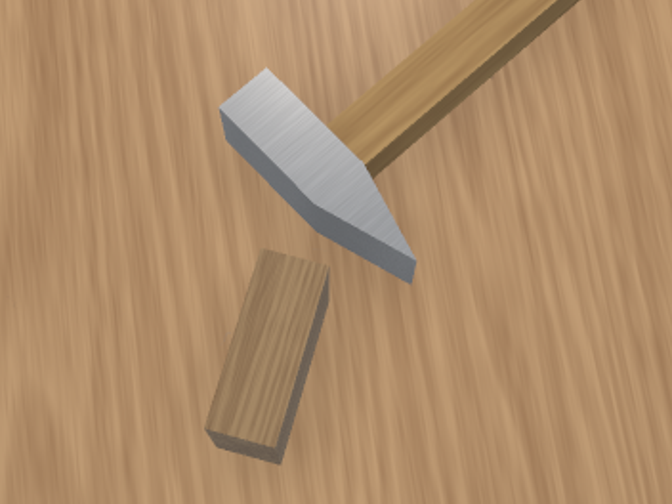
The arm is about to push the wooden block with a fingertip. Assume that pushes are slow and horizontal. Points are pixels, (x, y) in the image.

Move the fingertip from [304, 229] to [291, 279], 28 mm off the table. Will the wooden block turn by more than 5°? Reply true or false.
false

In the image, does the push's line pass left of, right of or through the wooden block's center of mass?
Through it

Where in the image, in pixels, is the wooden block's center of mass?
[271, 359]

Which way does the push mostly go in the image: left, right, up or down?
down
